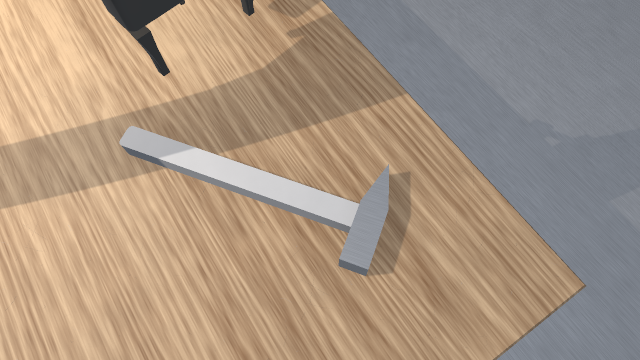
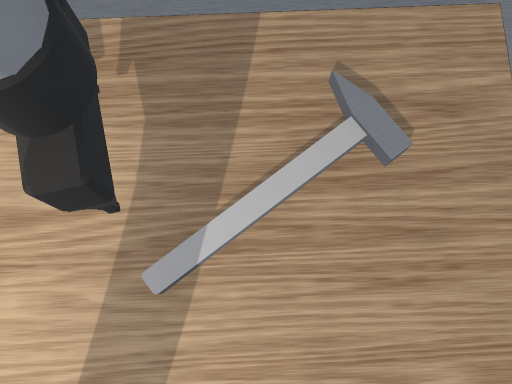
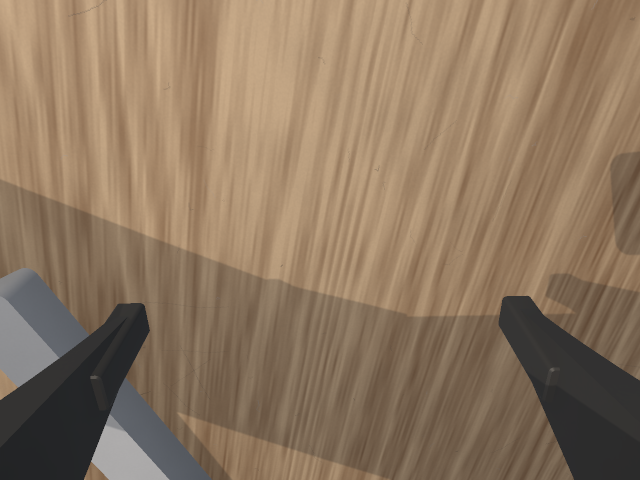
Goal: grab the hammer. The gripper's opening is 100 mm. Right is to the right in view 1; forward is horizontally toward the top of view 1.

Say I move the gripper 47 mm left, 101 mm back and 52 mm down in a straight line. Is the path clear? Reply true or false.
false
